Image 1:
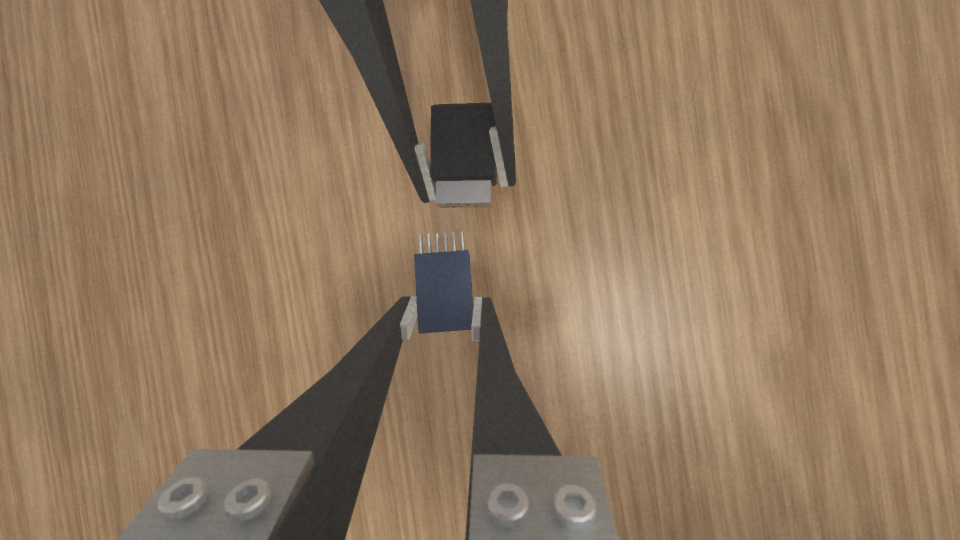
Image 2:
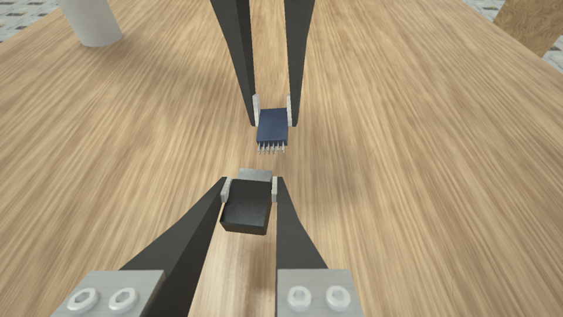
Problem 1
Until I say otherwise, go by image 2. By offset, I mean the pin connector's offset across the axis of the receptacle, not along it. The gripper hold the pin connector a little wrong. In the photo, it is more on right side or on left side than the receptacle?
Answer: Right side
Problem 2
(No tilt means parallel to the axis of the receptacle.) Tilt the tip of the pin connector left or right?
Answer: Left
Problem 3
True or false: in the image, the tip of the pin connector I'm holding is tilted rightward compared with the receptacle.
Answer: True
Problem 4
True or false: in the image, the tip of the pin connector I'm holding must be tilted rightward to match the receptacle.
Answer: False
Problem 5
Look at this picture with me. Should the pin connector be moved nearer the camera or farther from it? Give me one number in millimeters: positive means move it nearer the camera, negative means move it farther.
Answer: -7.0 mm
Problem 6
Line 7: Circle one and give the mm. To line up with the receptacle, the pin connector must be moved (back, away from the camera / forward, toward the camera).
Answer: Back, away from the camera, 7.0 mm
